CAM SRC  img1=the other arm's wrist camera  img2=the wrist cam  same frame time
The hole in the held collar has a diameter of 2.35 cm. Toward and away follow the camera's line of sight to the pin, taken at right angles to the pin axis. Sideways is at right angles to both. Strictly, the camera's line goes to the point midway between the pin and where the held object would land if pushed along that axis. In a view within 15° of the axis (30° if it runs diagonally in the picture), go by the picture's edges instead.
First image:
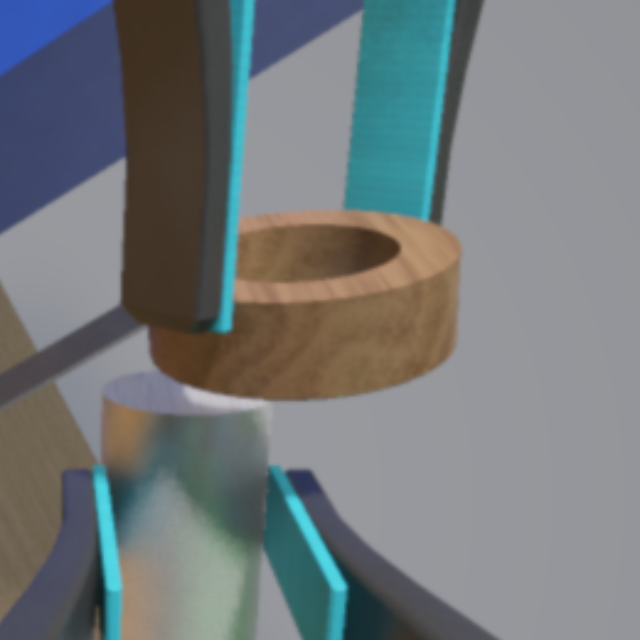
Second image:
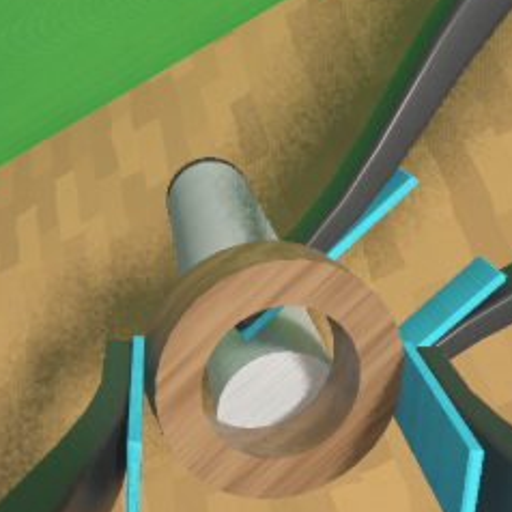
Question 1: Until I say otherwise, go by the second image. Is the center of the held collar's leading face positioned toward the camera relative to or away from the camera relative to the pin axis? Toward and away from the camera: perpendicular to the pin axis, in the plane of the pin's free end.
Toward
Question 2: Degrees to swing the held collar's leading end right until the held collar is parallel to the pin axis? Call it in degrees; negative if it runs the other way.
8.6
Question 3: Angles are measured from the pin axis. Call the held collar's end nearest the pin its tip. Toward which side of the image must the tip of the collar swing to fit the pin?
Right
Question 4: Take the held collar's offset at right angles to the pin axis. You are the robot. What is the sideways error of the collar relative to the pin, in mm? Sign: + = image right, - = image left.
-1 mm
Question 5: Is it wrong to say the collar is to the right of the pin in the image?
Yes
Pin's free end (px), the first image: (186, 390)
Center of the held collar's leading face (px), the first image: (299, 342)
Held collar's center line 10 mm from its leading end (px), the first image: (298, 263)
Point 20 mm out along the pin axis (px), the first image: (193, 233)
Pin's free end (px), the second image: (284, 414)
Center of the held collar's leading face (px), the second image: (259, 357)
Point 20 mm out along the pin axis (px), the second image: (303, 469)
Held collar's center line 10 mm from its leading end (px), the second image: (278, 380)
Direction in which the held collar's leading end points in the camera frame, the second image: [-0.15, -0.35, 0.92]
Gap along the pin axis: 8 mm
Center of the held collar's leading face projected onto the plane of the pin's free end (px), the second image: (253, 340)
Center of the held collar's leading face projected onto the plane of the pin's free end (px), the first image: (295, 402)
